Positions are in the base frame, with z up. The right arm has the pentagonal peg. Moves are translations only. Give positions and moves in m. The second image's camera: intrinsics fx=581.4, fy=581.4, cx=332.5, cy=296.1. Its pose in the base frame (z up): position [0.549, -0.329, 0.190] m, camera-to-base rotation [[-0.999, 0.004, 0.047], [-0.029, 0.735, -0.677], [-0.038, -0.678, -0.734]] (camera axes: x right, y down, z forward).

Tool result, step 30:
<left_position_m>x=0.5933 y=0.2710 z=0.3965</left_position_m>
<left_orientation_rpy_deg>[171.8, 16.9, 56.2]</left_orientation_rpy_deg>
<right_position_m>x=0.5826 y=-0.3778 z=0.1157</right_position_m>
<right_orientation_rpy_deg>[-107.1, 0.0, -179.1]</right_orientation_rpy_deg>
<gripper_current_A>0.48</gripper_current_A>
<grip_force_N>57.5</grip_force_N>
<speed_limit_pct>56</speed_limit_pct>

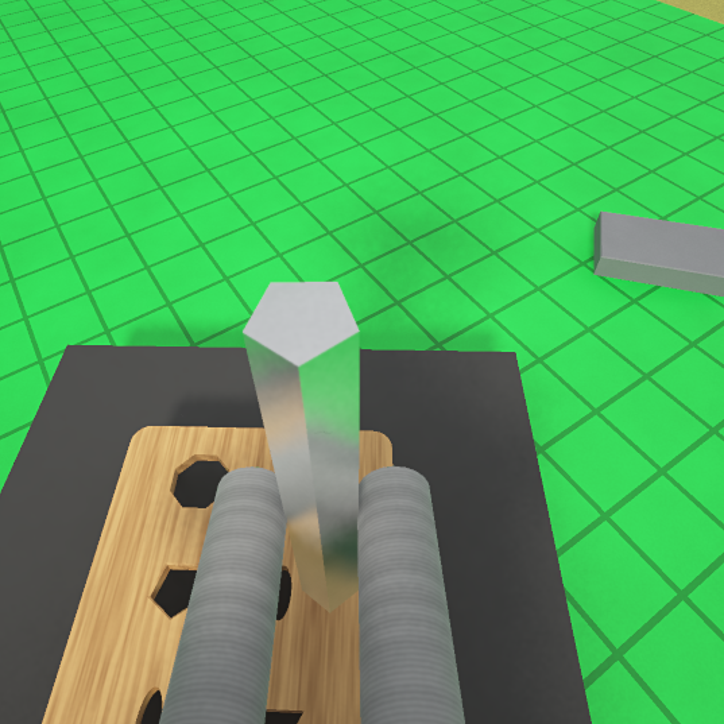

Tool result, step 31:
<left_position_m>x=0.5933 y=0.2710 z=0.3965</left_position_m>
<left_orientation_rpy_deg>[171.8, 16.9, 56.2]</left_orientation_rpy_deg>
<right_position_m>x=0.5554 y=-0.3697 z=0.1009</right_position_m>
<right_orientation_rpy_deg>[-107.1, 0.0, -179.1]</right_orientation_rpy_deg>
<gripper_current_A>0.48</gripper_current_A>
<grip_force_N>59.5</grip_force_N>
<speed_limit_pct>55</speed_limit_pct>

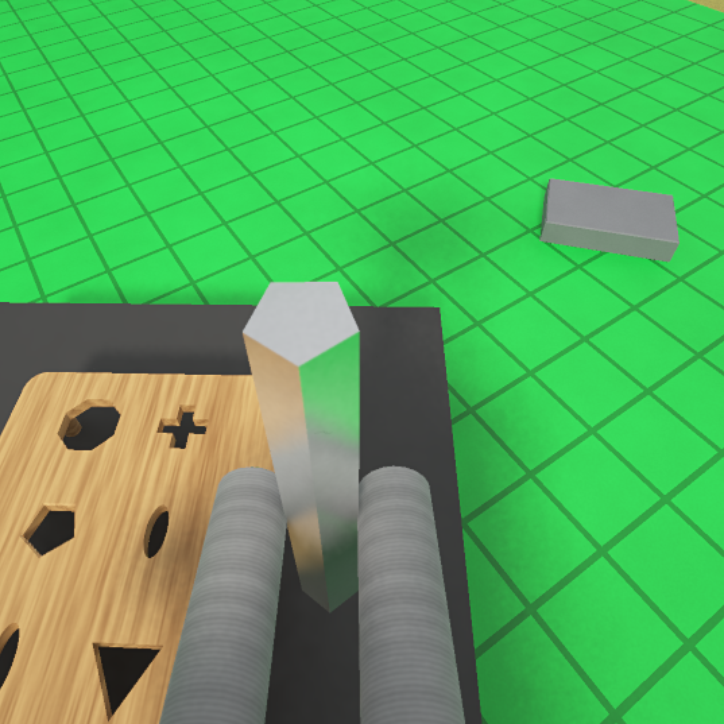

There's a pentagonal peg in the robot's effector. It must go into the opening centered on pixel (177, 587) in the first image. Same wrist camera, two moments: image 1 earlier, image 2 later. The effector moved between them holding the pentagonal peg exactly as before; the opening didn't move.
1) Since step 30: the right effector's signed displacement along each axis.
x=-0.0272 y=0.0081 z=-0.0148
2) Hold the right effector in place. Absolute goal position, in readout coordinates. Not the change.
x=0.5554 y=-0.3697 z=0.1009
